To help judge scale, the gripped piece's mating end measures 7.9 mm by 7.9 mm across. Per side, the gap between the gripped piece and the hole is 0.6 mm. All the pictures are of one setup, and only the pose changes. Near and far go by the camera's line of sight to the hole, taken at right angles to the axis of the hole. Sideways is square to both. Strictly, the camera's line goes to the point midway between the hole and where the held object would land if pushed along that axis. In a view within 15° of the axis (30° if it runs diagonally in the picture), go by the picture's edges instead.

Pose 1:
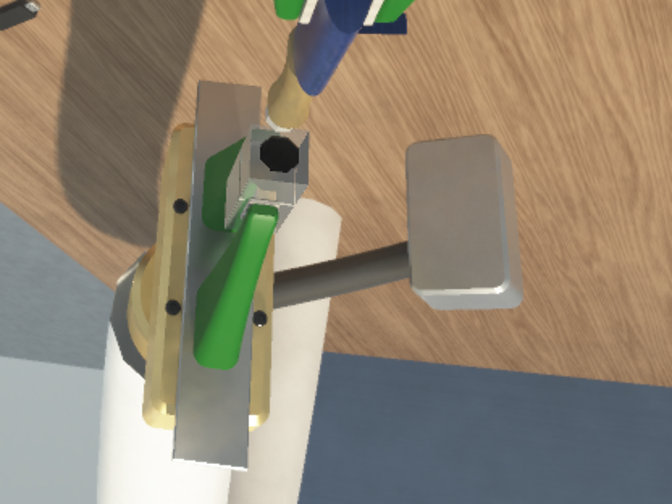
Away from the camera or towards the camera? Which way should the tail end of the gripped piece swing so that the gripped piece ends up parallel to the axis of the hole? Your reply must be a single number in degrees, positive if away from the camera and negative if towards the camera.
12.8

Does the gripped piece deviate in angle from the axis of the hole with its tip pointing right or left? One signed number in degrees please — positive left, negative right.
0.0

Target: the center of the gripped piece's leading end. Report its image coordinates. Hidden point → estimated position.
(282, 115)

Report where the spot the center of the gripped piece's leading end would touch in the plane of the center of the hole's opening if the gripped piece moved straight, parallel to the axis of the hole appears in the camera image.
(281, 117)

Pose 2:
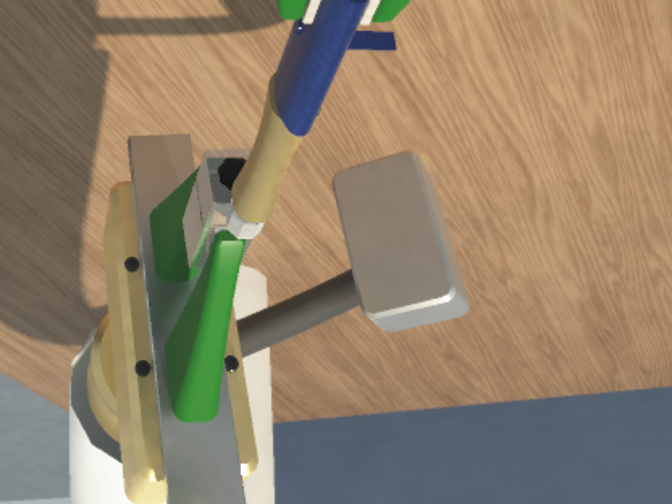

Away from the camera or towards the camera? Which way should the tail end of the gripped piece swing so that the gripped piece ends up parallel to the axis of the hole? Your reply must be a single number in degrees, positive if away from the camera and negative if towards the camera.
1.0

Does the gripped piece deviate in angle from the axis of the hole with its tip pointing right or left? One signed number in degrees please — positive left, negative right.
-1.0

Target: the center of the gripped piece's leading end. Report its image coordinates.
(243, 223)

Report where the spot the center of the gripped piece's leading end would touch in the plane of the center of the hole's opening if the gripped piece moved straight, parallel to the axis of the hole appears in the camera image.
(242, 223)

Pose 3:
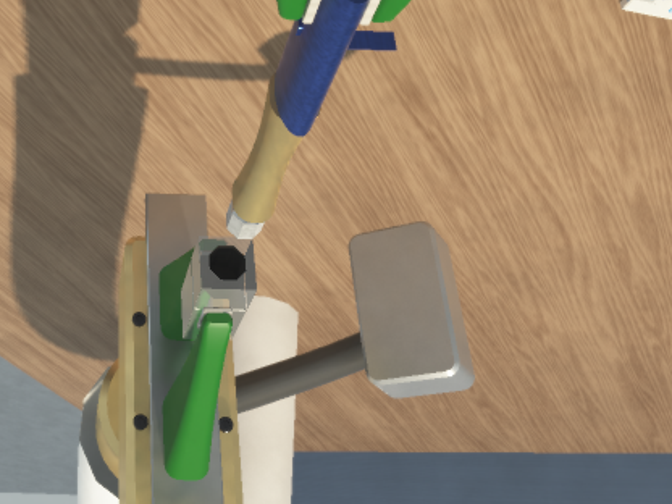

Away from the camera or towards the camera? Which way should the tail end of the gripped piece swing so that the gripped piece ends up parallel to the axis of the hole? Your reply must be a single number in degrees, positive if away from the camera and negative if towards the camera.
0.0

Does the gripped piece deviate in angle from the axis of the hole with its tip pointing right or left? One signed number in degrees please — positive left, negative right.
0.0

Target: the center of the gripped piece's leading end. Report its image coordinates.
(243, 223)

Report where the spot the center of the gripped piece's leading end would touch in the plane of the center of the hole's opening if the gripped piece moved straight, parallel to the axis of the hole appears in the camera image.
(227, 262)

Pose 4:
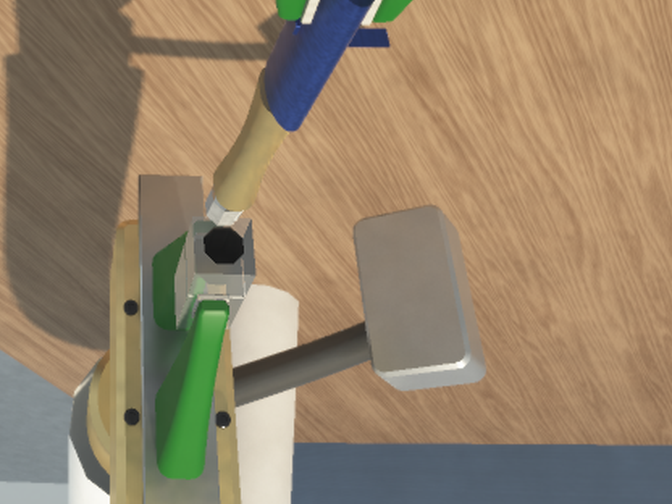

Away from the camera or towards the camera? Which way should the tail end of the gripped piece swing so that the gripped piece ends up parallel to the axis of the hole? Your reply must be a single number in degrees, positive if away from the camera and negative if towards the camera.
0.3

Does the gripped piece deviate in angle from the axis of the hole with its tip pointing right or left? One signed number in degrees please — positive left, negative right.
3.3

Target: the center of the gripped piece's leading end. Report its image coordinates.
(222, 210)

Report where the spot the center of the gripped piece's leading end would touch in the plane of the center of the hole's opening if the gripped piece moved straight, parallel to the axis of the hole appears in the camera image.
(220, 215)

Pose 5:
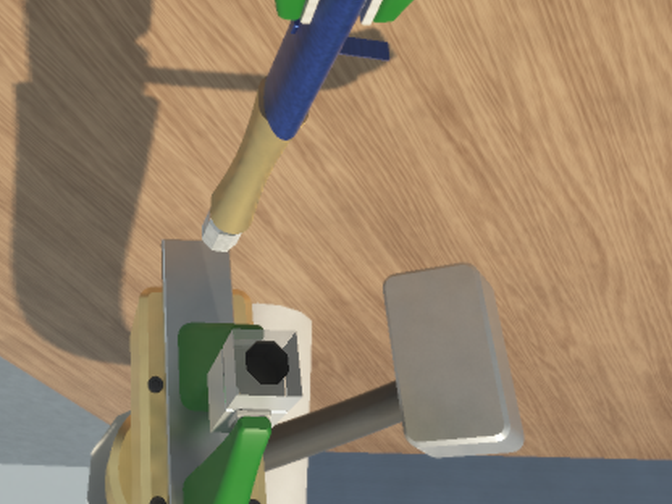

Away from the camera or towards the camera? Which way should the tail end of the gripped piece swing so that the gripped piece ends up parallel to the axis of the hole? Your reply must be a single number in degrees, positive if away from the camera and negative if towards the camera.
-5.3

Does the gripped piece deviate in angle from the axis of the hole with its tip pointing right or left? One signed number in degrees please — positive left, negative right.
1.2

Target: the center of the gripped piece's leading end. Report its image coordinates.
(218, 235)

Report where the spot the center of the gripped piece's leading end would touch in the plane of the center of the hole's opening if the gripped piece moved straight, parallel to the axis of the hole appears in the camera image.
(218, 236)

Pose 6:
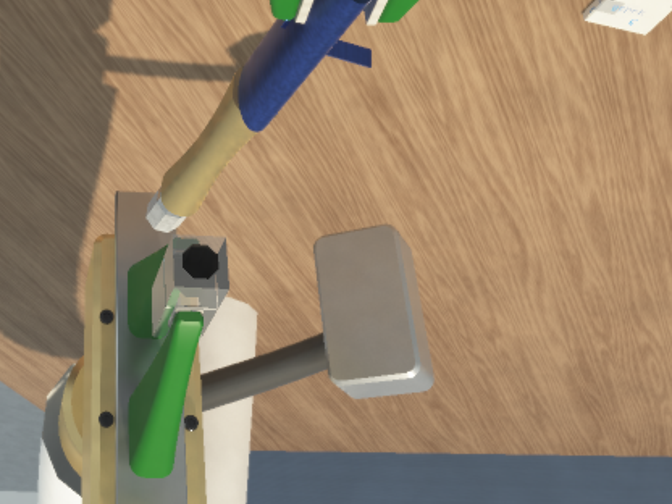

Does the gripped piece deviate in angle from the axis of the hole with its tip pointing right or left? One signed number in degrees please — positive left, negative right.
8.6

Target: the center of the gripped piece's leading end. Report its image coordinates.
(162, 216)

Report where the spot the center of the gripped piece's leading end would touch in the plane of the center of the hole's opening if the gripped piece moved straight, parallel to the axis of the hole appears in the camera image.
(148, 258)

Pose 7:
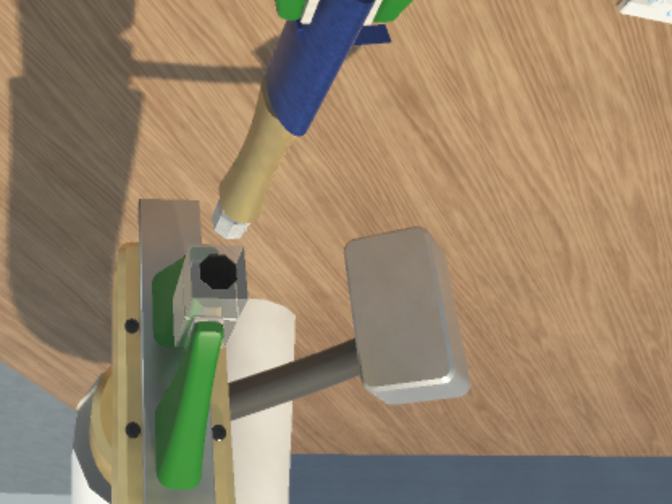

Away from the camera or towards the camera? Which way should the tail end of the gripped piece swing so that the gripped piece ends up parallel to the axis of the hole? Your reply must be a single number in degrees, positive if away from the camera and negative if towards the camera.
-0.8

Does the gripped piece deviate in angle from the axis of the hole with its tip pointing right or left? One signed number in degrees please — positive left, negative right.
1.8

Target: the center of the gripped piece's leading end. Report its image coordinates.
(229, 223)

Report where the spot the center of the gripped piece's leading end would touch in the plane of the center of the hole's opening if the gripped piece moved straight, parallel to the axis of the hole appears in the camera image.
(215, 260)
